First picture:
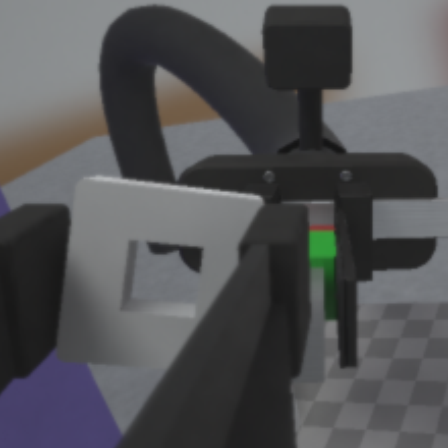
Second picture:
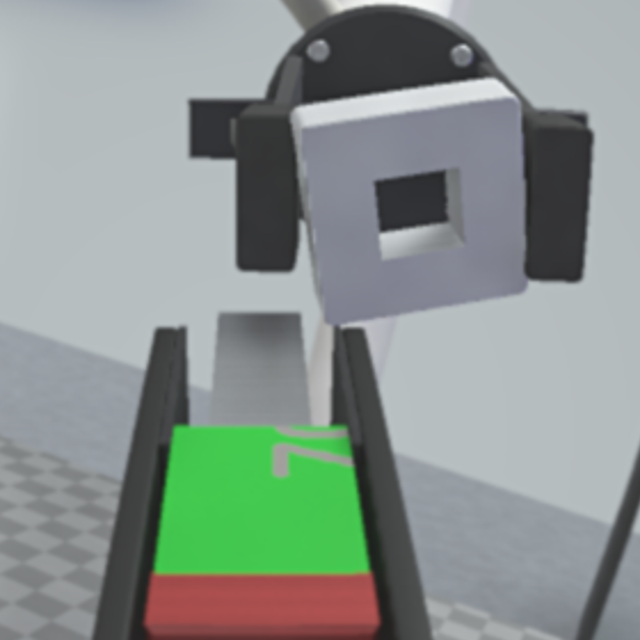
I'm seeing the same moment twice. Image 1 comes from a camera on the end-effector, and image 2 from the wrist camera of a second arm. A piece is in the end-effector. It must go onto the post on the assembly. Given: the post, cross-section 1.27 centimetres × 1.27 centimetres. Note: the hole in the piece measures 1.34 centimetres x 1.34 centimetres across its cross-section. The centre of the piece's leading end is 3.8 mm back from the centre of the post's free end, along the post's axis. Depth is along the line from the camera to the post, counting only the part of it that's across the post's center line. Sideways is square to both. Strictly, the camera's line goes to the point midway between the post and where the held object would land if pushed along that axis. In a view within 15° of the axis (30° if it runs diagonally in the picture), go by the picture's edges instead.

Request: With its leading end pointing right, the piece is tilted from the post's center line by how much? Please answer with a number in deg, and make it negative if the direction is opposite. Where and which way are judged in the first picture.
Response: -3
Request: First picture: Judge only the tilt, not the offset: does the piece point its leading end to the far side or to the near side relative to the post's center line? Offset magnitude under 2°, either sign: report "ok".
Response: far side
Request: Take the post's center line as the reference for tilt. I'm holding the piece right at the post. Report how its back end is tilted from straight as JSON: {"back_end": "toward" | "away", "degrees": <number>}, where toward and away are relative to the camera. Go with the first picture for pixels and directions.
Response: {"back_end": "toward", "degrees": 7}
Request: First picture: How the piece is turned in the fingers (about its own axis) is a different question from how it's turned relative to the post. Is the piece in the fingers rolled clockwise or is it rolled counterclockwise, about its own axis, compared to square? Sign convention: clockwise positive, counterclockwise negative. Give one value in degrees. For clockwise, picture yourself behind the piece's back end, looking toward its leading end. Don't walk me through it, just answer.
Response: 8
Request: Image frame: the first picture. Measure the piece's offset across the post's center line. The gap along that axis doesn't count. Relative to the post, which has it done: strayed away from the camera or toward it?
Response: toward
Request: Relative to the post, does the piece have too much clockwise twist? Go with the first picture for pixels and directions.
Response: Yes.
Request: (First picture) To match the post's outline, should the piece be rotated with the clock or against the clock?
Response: against
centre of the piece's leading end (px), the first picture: (169, 268)
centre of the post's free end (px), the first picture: (295, 355)
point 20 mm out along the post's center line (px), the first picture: (290, 401)
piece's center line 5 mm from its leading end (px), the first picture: (166, 273)
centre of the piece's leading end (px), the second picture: (420, 214)
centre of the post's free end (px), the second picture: (259, 350)
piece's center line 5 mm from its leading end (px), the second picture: (413, 202)
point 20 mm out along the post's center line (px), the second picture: (259, 303)
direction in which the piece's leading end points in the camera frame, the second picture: [0.10, 0.54, -0.84]
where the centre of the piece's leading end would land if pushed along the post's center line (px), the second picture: (424, 221)
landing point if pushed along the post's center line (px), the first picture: (174, 263)
